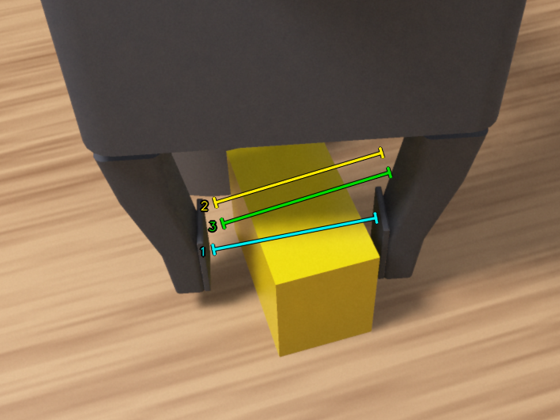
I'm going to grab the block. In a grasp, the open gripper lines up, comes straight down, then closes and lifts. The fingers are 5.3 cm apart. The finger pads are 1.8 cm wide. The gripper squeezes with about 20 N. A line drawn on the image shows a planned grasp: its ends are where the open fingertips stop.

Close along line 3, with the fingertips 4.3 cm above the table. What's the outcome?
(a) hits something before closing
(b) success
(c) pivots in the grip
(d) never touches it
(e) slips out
d
